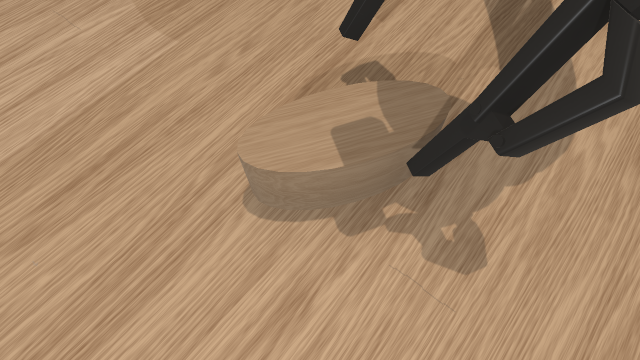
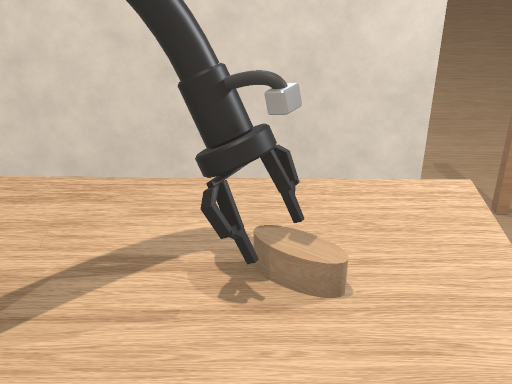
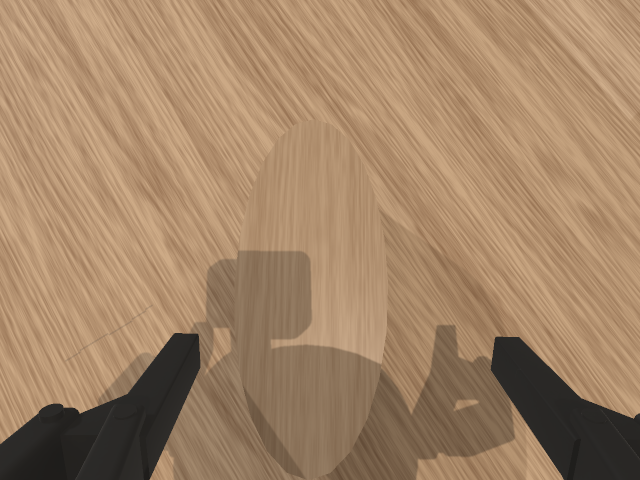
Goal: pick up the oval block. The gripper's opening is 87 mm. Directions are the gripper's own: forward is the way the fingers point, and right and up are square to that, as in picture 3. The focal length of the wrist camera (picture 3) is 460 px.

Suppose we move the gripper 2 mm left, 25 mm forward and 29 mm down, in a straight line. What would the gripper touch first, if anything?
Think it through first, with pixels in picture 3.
Path of the gripper's tip: [346, 352] to [333, 387]
Height above the table: 46 mm to 10 mm
Nothing is in the way.
Answer: Nothing
